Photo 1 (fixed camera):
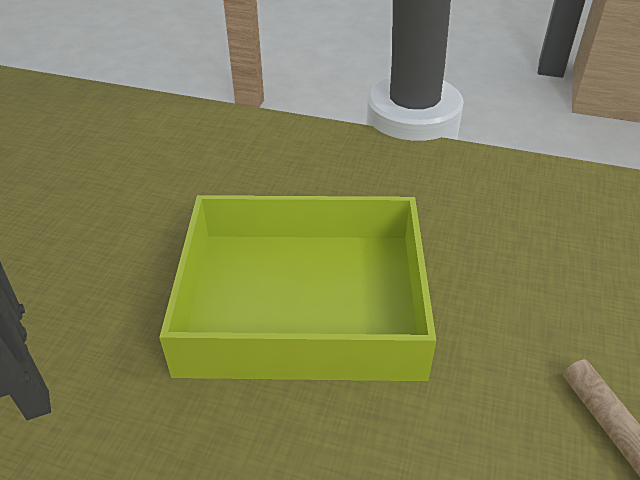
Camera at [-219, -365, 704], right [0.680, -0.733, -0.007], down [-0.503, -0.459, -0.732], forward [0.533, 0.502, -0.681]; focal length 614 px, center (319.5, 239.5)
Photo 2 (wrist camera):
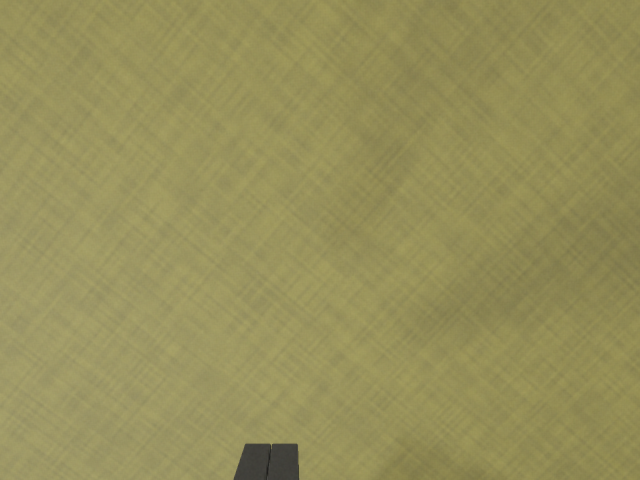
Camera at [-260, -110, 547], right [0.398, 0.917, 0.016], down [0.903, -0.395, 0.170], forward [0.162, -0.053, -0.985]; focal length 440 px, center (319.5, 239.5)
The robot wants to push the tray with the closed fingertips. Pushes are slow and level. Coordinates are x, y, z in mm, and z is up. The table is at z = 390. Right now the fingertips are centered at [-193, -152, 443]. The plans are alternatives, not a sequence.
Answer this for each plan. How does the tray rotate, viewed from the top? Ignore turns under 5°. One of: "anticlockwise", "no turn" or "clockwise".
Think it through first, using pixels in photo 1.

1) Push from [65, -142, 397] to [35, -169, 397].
Center of mass: [303, 287]
Path: [361, 213] to [362, 250]
Looking along the push, its line passes 41 mm left of the center of mass.
Pushing on the left turns it clockwise.
Answer: clockwise

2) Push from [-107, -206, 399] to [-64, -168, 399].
Center of mass: [303, 287]
Path: [252, 405] to [261, 326]
Looking along the push, its line passes 25 mm left of the center of mass.
Pushing on the left turns it clockwise.
Answer: clockwise

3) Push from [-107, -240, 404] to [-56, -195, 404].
Center of mass: [303, 287]
Path: [294, 439] to [300, 336]
The line of the push goes through the center of mass.
That leaves almost no lever to turn it.
Answer: no turn

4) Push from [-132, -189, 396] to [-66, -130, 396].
Center of mass: [303, 287]
Path: [198, 420] to [220, 301]
Looking along the push, its line passes 55 mm left of the center of mass.
Pushing on the left turns it clockwise.
Answer: clockwise

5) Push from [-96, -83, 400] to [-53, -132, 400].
Center of mass: [303, 287]
Path: [140, 287] to [236, 288]
Looking along the push, its line passes 2 mm left of the center of mass.
That leaves almost no lever to turn it.
Answer: no turn

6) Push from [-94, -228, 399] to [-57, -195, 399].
Center of mass: [303, 287]
Path: [294, 413] to [298, 343]
Looking along the push, its line passes 1 mm left of the center of mass.
That leaves almost no lever to turn it.
Answer: no turn
